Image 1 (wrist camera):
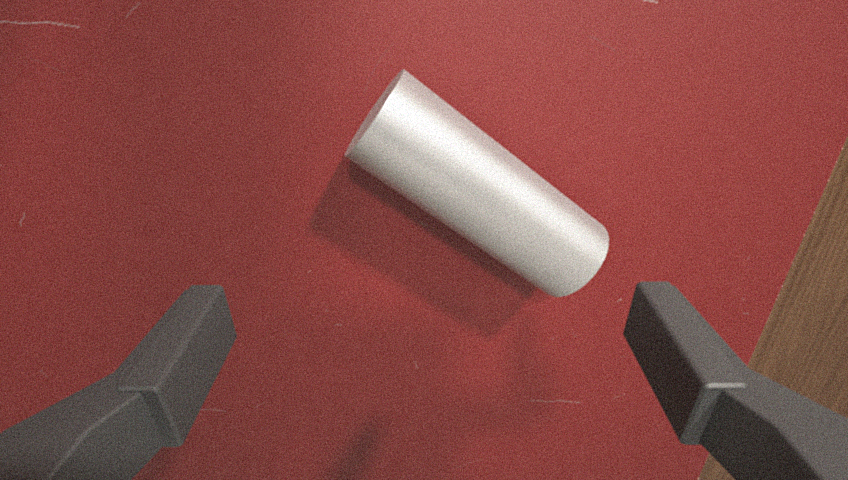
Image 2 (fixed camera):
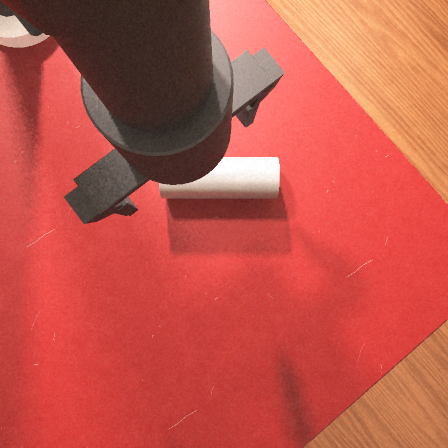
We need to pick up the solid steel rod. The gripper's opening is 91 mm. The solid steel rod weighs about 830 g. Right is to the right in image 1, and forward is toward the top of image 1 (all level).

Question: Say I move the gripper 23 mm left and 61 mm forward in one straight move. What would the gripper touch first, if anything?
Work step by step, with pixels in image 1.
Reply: Path of the gripper's tip: [429, 310] to [291, 15]
Height above the table: 101 mm to 101 mm
Nothing is in the way.
Answer: Nothing
